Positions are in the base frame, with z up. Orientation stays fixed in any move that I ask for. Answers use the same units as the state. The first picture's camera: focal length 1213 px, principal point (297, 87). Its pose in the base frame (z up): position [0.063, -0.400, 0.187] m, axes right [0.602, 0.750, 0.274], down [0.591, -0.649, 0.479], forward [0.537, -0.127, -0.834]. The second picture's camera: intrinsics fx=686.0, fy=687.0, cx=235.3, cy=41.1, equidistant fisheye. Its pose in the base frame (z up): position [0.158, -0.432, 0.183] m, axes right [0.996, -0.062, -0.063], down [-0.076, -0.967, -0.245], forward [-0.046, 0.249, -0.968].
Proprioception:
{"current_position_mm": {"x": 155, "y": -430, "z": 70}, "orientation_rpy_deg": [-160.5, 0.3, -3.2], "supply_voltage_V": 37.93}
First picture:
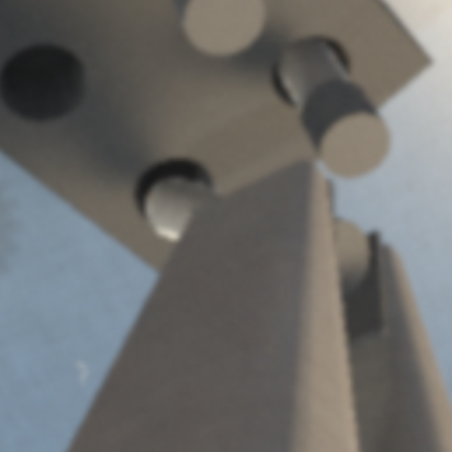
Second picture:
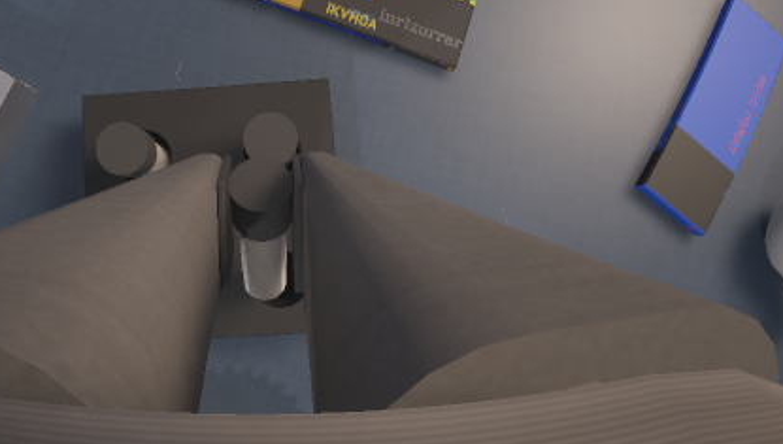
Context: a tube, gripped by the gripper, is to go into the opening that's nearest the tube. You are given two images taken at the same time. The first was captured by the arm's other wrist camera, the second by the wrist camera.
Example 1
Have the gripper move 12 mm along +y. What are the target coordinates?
{"x": 155, "y": -418, "z": 70}
